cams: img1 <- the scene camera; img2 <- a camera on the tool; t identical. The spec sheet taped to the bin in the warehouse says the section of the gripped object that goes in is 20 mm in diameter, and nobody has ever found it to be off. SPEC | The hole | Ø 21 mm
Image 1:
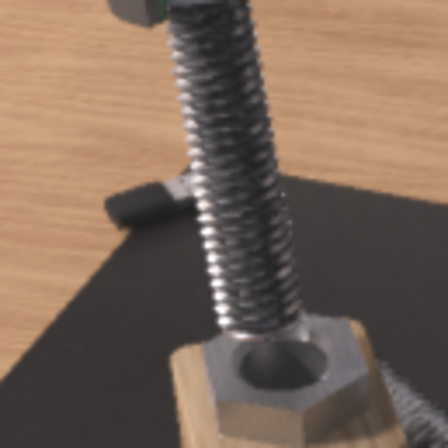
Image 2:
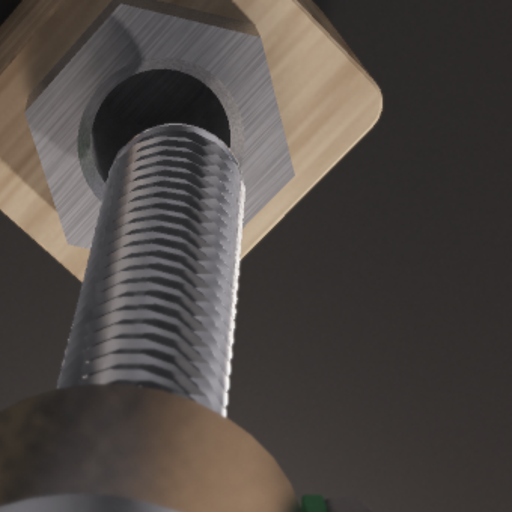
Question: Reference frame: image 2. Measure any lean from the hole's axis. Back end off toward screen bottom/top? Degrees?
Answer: Toward screen bottom, 10°

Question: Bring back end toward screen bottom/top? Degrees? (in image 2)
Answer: Toward screen top, 10°

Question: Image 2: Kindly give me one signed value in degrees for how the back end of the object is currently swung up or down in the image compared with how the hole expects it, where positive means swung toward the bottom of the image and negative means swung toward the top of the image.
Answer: +10°

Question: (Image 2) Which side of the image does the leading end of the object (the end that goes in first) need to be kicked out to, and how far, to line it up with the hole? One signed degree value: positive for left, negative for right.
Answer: 6°

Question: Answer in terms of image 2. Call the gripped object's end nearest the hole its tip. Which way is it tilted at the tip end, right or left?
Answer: right

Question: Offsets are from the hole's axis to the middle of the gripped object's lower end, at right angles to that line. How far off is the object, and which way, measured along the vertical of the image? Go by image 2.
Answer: 3 mm toward the bottom

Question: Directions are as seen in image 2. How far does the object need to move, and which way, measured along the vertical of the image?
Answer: 3 mm toward the top

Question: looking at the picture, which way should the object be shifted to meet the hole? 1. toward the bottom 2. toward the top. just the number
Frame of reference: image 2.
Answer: 2

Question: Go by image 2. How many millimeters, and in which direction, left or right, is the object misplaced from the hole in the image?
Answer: 2 mm, right
